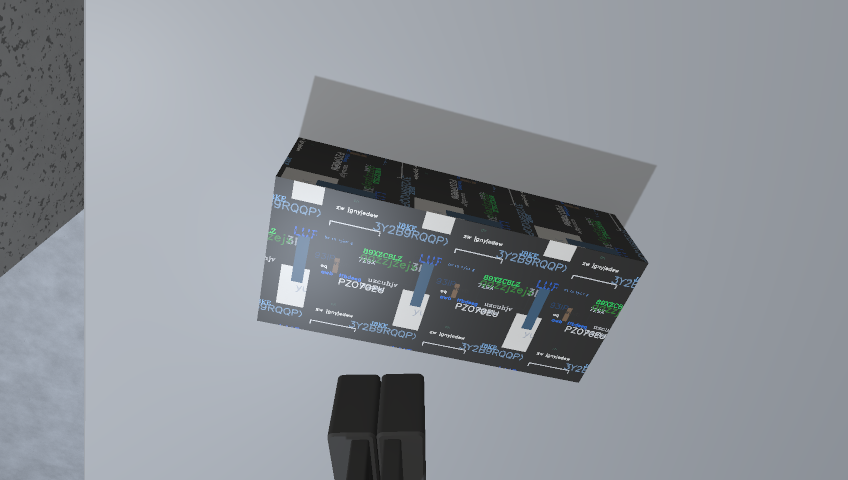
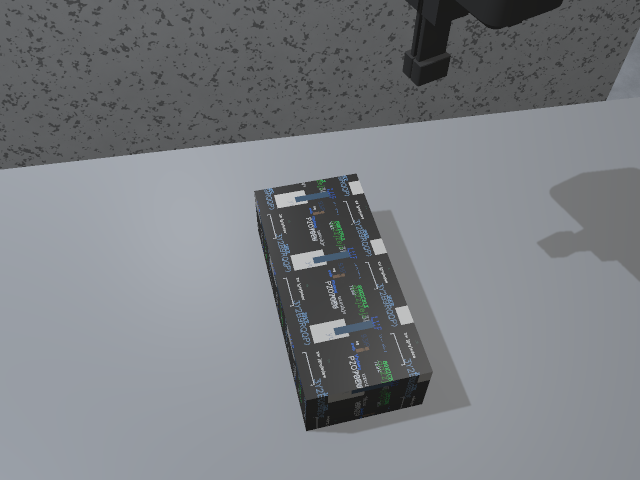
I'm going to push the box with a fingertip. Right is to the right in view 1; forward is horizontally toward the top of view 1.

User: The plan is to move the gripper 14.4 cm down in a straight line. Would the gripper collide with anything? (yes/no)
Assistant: no
